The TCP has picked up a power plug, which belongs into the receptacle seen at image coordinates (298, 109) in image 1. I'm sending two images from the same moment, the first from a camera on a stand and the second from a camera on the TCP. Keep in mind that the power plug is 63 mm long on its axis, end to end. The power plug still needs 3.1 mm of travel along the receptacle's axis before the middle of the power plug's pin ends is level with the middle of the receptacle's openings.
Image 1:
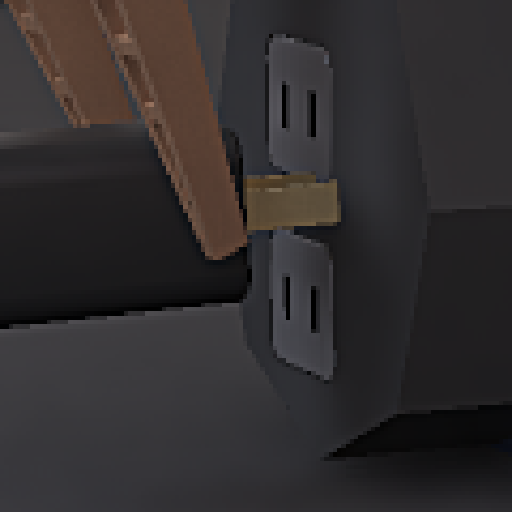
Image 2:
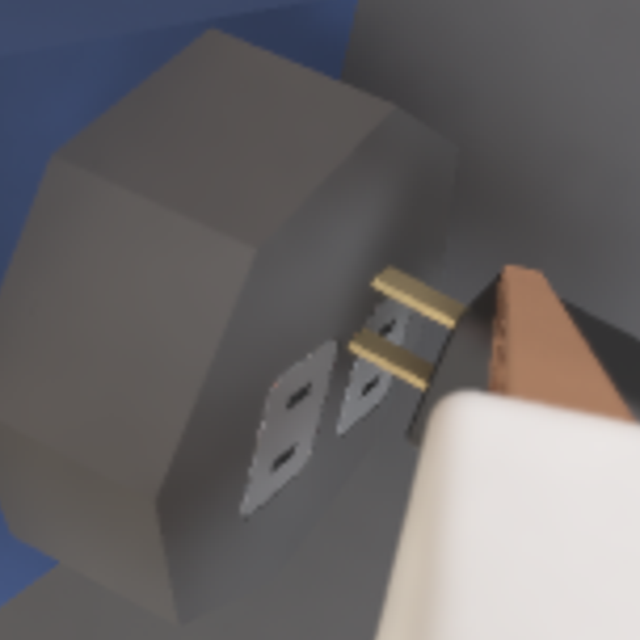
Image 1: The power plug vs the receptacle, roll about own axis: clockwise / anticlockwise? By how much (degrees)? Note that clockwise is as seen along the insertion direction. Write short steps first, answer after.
Across its leading end, its midline runs from (326, 177) to (329, 216)
Matched to the receptacle, that would run from (326, 177) to (329, 216)
So it's rolled about 0°
Final answer: 0 deg

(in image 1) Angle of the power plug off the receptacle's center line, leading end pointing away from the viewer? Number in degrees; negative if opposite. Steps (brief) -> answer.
If it were straight, the power plug would be seen about 69° from end-on
It's seen about 75° from end-on
Its back end leans 75 - 69 = 6° away from the viewer, so its leading end points toward the viewer
Final answer: -6

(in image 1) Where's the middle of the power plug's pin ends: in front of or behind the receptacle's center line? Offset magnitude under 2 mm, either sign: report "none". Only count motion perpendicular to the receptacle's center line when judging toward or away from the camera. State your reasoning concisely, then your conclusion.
Image 1: leading end at (327, 196), receptacle at (298, 109)
Image 2: leading end at (367, 306), receptacle at (291, 427)
Let g be the gap along the axis, d the offset away from image 1's camera, and s the offset downward in image 1
s ≈ 14.3 mm
In image 1 it looks -3.9 mm out along the axis: 0.93 g + 0.36 d = -3.9
In image 2 it looks -23.4 mm across the axis (down is positive): 0.72 d - 0.7 s = -23.4
Solving: g = 3.0 mm, d = -18.6 mm
Final answer: In front

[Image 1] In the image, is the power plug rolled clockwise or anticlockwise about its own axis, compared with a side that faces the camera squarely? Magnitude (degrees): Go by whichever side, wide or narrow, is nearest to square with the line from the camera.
Clockwise, 9 deg

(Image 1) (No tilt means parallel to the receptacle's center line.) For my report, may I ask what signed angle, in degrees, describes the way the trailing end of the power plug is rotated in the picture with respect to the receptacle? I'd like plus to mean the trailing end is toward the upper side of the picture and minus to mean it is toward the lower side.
-2°

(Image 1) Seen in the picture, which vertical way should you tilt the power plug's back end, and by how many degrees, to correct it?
Up, 2°
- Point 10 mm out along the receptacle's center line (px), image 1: (240, 112)
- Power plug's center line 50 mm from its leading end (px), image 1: (18, 228)
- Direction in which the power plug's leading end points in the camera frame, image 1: [0.93, -0.13, 0.35]
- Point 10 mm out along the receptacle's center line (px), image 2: (343, 453)
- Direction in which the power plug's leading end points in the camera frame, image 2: [-0.88, -0.47, 0.11]
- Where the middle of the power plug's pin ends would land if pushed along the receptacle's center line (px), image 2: (351, 299)
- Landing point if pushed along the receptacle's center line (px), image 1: (345, 195)
